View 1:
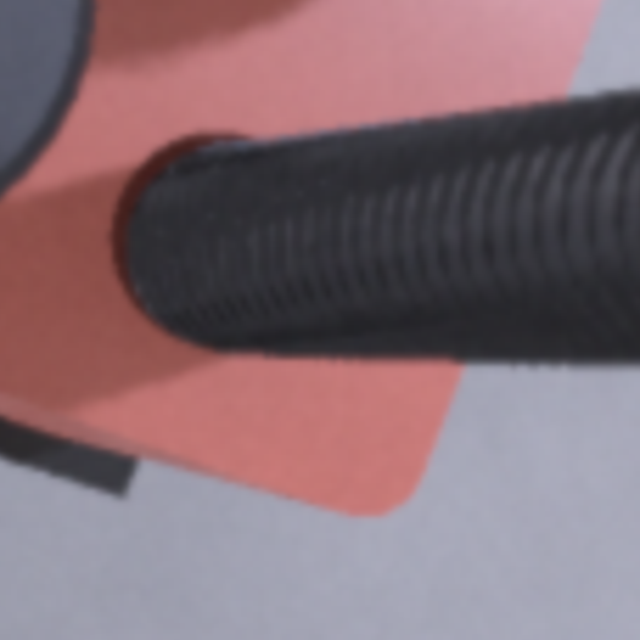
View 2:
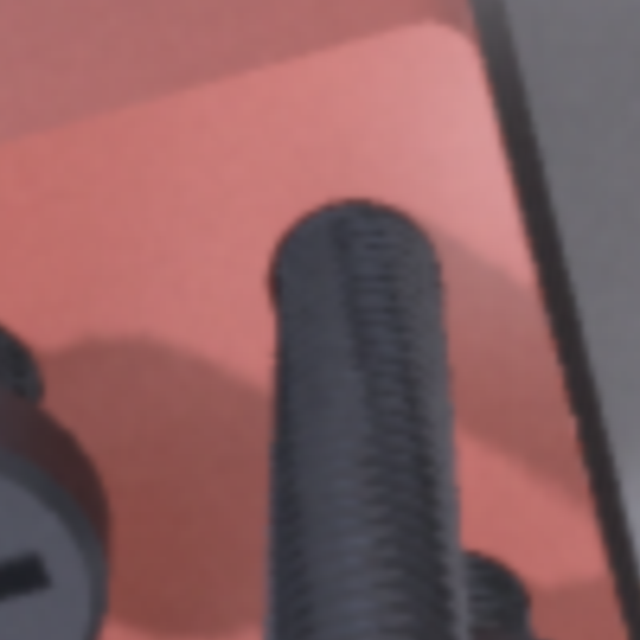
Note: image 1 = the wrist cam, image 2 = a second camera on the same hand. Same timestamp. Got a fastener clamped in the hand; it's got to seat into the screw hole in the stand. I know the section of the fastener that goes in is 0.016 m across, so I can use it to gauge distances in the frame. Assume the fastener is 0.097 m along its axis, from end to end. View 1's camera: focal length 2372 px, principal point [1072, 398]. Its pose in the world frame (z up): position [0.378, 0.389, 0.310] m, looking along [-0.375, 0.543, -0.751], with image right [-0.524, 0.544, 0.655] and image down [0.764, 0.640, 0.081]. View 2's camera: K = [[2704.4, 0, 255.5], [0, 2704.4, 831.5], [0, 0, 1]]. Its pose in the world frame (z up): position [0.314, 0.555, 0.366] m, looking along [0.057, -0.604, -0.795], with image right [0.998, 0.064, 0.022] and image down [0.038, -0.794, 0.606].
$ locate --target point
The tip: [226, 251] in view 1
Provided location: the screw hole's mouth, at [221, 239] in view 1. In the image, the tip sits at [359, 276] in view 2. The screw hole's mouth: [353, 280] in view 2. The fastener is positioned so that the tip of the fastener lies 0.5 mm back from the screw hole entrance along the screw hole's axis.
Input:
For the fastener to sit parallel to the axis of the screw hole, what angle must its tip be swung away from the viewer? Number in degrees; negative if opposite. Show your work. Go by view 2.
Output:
If it were straight, the fastener would be seen about 26° from end-on
It's seen about 28° from end-on
Its tail end leans 28 - 26 = 2° away from the viewer, so its tip points toward the viewer
Answer: 2
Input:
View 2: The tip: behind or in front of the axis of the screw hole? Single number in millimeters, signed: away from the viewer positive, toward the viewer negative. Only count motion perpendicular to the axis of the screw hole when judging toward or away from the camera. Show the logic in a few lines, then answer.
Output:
View 2: tip at [359, 276], screw hole at [353, 280]
View 1: tip at [226, 251], screw hole at [221, 239]
Let g be the gap along the axis, d the offset away from view 2's camera, and s the offset to the right in view 2
s ≈ 0.6 mm
In view 2 it looks -0.3 mm out along the axis: 0.44 g + 0.9 d = -0.3
In view 1 it looks 0.4 mm out along the axis: 0.36 g - 0.83 d - 0.42 s = 0.4
Solving: g = 0.5 mm, d = -0.6 mm
Answer: -0.6
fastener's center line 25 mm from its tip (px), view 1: [371, 243]
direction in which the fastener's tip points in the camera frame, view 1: [-0.66, -0.03, 0.75]
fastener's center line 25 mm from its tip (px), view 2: [361, 413]
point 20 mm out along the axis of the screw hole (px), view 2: [364, 381]
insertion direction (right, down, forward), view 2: [-0.02, -0.61, 0.79]
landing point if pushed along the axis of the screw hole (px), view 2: [358, 273]
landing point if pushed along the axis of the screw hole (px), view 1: [224, 250]
